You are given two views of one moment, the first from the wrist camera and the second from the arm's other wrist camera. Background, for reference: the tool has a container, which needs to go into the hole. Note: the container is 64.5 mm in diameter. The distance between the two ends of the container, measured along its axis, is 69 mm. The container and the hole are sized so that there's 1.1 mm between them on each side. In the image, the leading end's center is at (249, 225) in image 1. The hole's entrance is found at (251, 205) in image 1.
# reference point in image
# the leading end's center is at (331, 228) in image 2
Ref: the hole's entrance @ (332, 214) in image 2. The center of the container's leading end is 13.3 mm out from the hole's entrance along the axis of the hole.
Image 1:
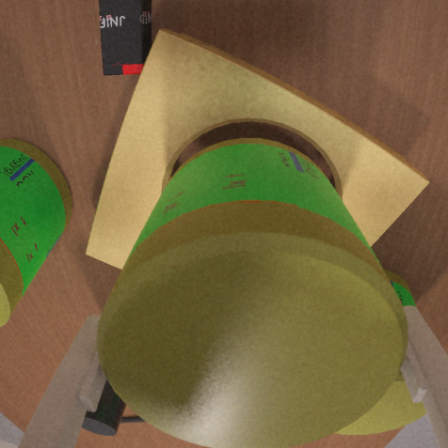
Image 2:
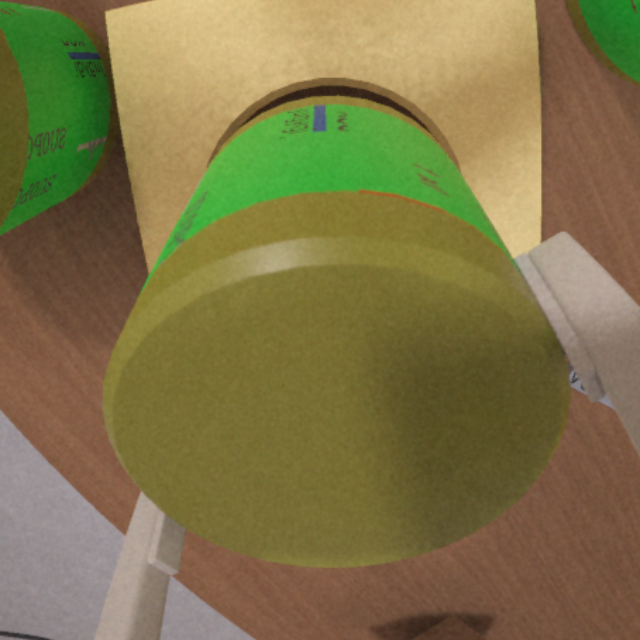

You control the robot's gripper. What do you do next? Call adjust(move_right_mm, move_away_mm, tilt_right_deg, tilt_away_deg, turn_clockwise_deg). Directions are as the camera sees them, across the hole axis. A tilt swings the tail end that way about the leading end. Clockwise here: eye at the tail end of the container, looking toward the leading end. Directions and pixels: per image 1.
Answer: adjust(0.0, -0.1, -3, 10, 0)
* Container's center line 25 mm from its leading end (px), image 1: (250, 263)
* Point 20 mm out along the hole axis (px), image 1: (247, 237)
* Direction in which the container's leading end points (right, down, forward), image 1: [-0.01, -0.54, 0.84]
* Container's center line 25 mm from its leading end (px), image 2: (333, 285)
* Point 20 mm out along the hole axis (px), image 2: (331, 237)
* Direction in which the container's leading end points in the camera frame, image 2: [-0.01, -0.54, 0.84]
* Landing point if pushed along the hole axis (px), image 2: (332, 214)
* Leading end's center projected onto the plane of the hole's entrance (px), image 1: (251, 205)
